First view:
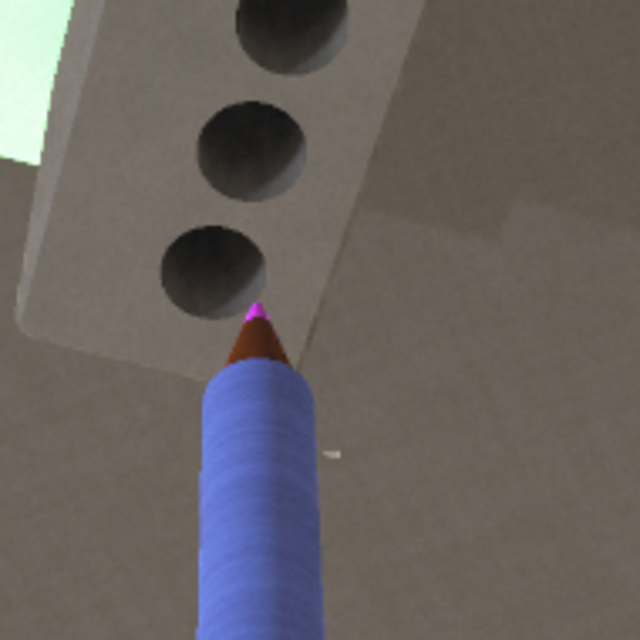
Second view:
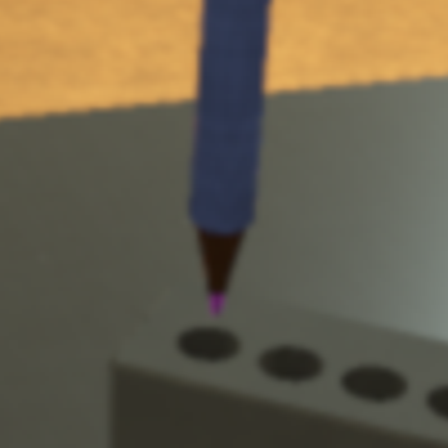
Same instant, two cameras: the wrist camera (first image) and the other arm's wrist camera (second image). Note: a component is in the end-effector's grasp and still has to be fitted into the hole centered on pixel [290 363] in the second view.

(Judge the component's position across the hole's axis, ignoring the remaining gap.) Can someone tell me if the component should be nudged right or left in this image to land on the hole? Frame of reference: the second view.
It should be nudged right.
